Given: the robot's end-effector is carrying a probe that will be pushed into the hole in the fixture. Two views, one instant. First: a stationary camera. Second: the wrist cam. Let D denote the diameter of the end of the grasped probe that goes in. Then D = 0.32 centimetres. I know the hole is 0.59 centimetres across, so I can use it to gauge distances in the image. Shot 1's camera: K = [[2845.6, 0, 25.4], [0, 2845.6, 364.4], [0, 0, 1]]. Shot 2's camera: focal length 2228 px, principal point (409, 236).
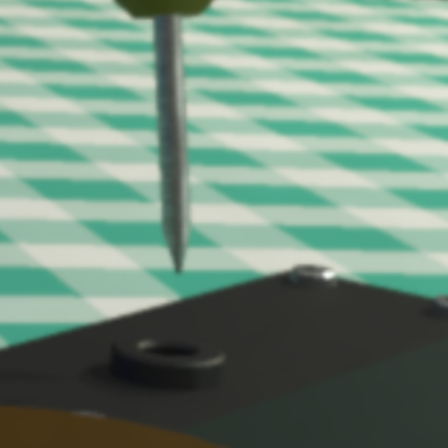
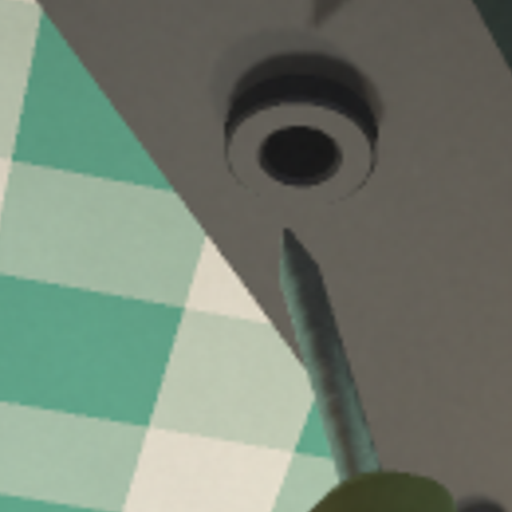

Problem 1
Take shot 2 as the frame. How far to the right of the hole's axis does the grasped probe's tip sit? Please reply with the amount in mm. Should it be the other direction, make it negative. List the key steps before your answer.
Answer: Leading end at (286, 229), hole at (300, 156)
Gap along the axis ≈ 8.3 mm
Pushed straight in, it lands at (290, 155)
Its miss has a component of 9.4 px left
Scale that way ≈ 12.43 px/mm
Offset = 9.4 / 12.43 = 0.8 mm
Answer: -0.8
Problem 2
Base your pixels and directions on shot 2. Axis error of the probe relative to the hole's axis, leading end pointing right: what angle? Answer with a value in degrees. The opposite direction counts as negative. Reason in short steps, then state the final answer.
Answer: Leading end at (286, 229)
20 mm back along its center line: (344, 424)
If it were straight, that would be at (274, 430)
The difference has a component of 70.4 px right
At about 13.93 px/mm, that's 70.4 / 13.93 = 5.1 mm
Its rear end leans asin(5.1 / 20) = 15° that way, so its leading end points left
Answer: -15
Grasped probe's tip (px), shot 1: (178, 274)
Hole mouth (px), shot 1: (168, 348)
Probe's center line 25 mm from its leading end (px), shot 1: (168, 39)
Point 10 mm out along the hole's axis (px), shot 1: (177, 257)
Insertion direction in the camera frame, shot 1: [-0.08, 0.96, 0.25]
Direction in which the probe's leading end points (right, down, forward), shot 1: [0.05, 1.00, 0.03]
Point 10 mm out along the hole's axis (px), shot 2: (295, 246)
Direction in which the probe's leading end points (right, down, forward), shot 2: [-0.25, -0.70, 0.67]
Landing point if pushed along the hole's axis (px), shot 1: (171, 350)
